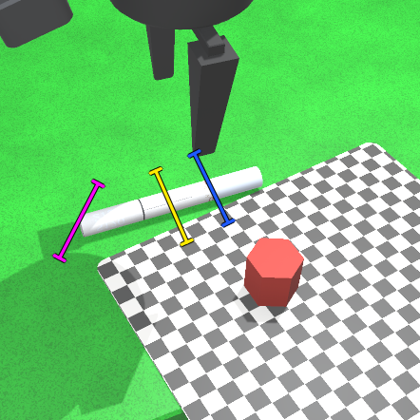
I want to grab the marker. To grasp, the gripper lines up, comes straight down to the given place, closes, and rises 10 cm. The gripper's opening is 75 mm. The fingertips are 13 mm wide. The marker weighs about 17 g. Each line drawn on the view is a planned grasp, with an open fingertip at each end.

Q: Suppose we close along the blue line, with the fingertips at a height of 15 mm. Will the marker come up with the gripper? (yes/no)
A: no
